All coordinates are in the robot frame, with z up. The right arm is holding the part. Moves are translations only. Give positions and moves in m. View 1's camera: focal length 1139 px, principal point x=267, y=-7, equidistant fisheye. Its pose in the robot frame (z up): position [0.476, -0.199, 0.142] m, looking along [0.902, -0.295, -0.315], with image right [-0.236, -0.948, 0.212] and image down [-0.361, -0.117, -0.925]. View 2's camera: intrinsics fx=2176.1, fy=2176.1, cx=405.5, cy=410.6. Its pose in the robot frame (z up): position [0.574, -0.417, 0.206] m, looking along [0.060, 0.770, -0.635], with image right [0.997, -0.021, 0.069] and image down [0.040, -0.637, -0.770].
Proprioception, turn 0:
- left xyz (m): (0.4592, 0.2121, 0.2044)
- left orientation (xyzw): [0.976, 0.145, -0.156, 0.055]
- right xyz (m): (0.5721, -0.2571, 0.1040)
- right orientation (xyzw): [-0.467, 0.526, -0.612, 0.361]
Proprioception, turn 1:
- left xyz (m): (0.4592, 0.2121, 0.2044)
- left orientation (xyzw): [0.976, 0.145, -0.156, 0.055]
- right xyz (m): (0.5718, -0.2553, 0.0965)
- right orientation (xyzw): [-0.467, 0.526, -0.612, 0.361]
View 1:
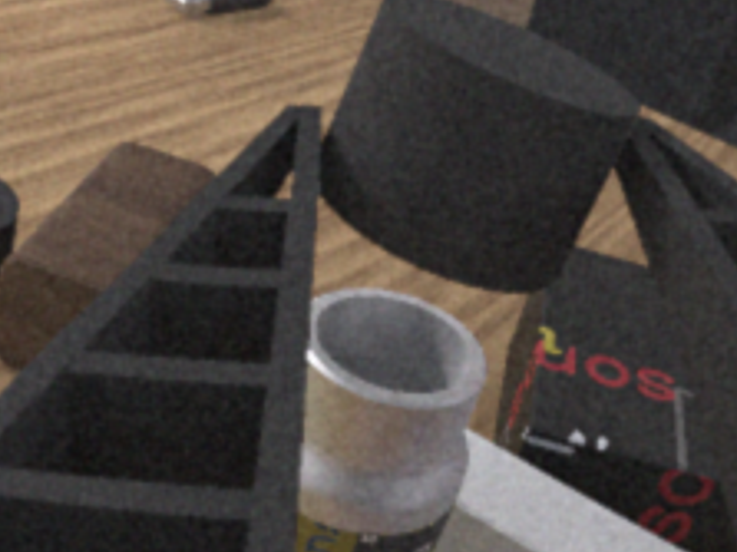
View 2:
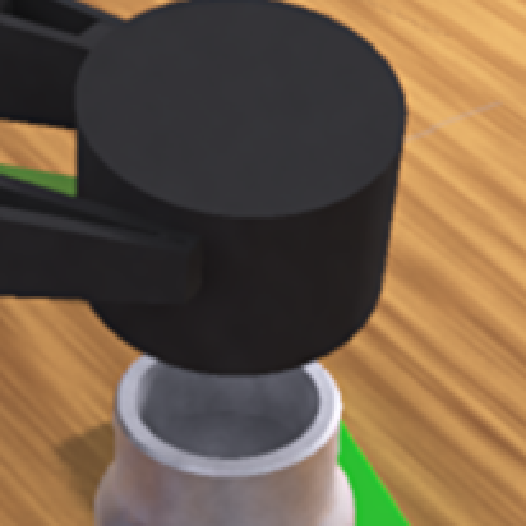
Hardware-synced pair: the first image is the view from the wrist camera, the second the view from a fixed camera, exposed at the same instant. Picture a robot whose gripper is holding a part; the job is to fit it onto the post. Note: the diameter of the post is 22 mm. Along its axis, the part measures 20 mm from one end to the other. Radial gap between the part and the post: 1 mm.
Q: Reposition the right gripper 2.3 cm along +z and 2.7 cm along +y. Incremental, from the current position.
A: (0.0000, 0.0270, 0.0230)
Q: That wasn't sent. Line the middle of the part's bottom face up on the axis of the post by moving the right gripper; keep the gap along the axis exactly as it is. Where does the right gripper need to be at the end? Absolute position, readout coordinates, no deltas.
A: (0.5717, -0.2552, 0.0965)
